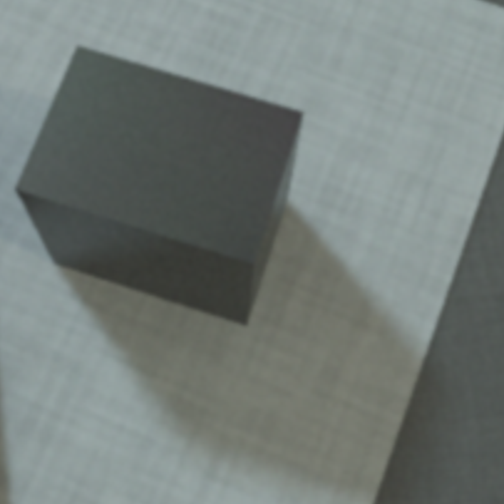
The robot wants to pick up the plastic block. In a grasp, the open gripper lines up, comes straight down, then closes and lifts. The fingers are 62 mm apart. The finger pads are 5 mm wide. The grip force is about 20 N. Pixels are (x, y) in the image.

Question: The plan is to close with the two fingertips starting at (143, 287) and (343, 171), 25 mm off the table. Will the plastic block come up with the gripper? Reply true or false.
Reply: false
